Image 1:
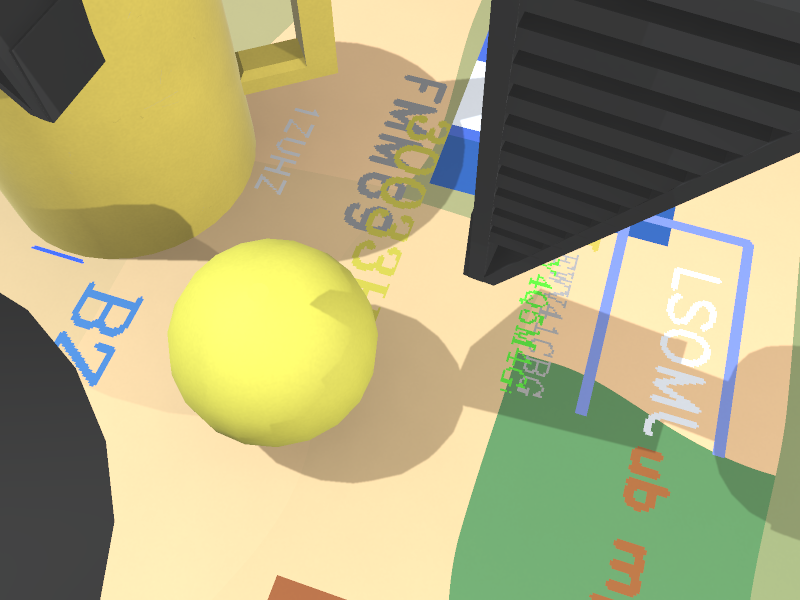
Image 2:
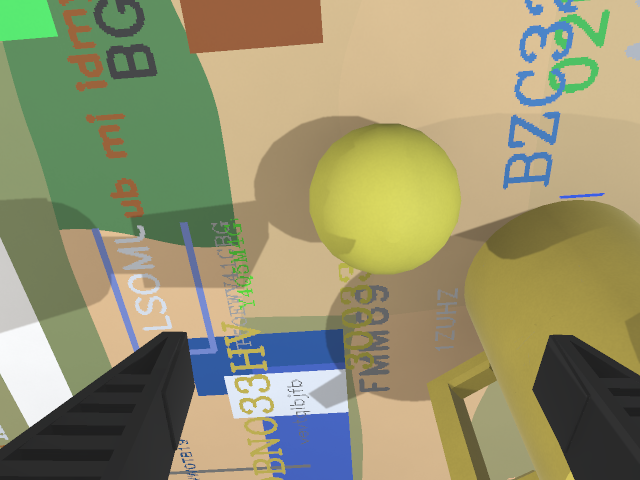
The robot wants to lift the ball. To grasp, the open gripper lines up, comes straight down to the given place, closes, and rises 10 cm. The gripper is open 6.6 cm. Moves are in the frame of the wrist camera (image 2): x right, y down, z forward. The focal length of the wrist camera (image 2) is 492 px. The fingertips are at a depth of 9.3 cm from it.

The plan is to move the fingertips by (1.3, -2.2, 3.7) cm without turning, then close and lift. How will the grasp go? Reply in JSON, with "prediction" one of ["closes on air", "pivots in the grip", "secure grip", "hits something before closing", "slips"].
{"prediction": "closes on air"}

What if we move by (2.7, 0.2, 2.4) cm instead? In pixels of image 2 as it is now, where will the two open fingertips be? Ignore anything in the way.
(331, 345) and (609, 348)

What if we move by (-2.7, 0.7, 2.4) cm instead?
(103, 362) and (380, 365)
